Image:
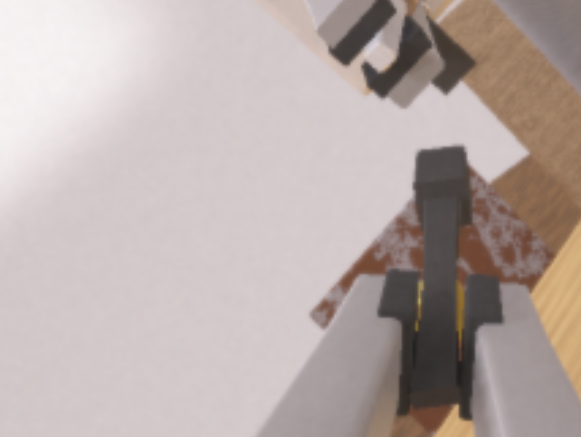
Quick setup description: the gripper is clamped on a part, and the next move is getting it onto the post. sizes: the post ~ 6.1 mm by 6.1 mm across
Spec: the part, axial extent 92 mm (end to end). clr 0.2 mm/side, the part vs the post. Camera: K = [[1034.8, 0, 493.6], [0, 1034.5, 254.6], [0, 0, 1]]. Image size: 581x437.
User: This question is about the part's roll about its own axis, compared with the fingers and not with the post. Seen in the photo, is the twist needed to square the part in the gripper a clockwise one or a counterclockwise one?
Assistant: It's a clockwise twist.
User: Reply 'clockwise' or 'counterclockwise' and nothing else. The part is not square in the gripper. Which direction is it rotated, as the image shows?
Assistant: counterclockwise
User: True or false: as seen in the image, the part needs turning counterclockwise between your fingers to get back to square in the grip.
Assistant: False
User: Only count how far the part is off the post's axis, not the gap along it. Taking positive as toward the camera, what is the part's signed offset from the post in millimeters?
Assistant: -21 mm
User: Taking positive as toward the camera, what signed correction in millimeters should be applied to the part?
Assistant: +21 mm
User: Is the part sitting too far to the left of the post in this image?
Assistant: No
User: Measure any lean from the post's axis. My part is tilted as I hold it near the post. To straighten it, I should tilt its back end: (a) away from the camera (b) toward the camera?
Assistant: a
